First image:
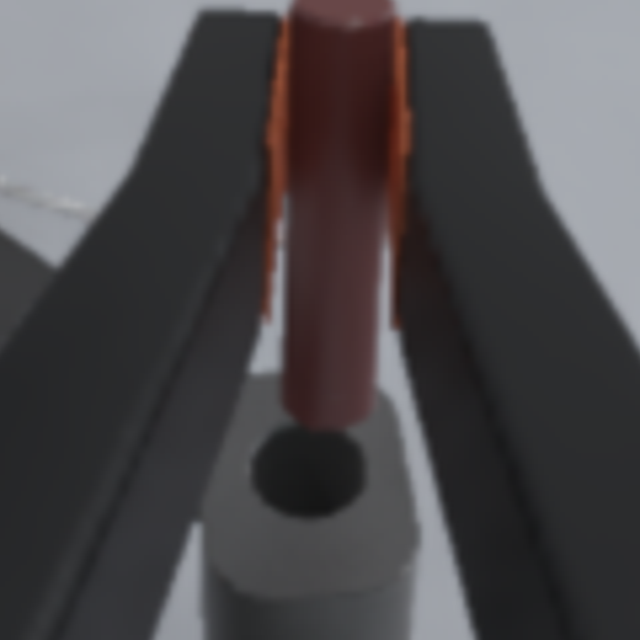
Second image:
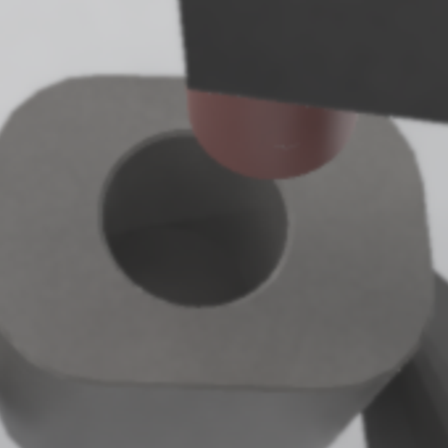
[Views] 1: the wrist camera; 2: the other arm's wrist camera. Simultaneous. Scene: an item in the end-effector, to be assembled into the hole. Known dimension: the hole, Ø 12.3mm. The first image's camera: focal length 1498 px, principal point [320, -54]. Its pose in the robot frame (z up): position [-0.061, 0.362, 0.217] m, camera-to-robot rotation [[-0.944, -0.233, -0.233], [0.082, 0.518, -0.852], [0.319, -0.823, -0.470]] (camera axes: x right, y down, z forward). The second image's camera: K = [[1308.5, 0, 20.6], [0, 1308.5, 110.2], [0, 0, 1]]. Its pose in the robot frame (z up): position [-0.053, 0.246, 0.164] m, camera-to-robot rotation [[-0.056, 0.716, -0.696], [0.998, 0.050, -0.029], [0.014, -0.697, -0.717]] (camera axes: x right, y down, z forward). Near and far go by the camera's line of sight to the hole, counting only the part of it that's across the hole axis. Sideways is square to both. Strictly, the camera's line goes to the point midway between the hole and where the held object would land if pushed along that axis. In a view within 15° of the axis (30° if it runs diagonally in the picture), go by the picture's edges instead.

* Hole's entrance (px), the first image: [308, 467]
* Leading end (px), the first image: [327, 400]
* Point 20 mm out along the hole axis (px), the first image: [313, 331]
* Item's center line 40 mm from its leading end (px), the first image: [342, 41]
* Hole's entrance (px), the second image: [195, 216]
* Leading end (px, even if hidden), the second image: [271, 107]
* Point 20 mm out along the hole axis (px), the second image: [239, 70]
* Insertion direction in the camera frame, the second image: [0.00, 0.46, 0.89]
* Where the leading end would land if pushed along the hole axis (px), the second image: [238, 199]
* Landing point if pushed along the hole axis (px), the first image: [323, 489]
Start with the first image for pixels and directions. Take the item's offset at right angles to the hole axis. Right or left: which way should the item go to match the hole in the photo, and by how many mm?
Left, 1.7 mm
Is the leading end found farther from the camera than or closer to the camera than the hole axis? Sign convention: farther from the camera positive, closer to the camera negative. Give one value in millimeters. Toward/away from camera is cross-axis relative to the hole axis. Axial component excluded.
-2.7
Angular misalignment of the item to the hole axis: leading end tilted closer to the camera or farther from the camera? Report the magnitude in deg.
Closer, 8 degrees
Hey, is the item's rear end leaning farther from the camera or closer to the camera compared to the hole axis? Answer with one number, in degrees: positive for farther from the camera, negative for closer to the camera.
8
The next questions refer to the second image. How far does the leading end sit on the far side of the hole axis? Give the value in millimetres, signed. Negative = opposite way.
2.2
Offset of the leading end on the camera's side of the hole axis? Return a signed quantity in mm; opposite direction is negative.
-2.2
